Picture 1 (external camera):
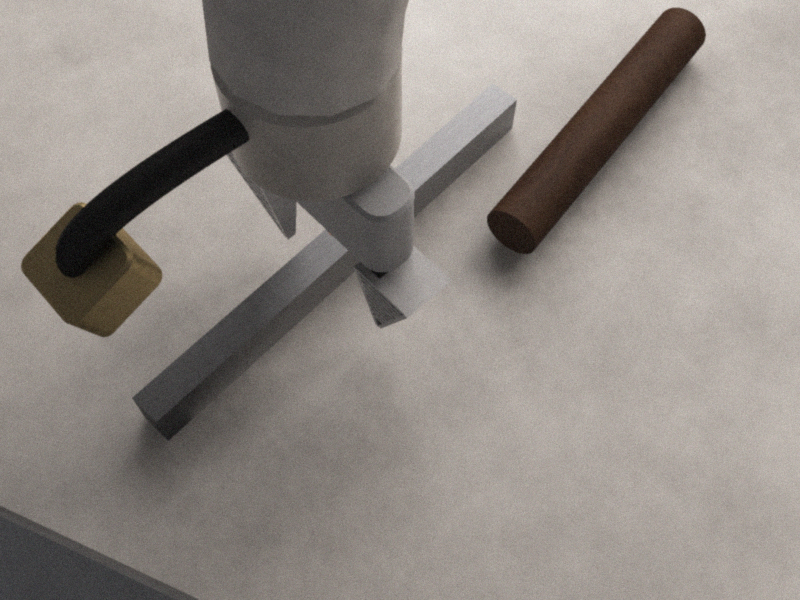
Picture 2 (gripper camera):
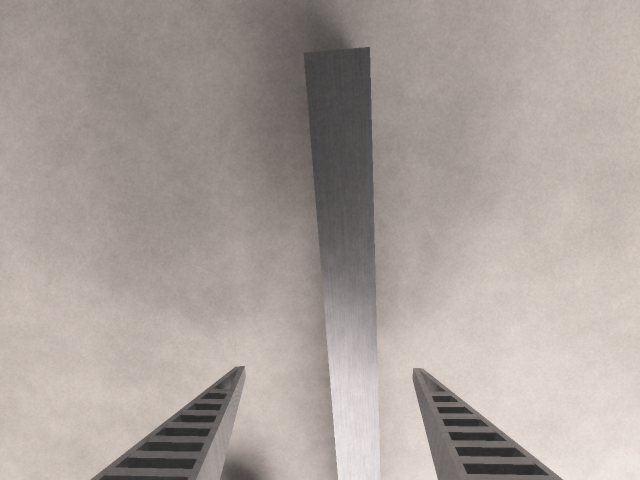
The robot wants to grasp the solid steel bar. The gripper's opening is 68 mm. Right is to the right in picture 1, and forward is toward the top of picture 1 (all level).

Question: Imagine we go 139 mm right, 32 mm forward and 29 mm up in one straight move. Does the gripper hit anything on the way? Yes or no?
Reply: Yes
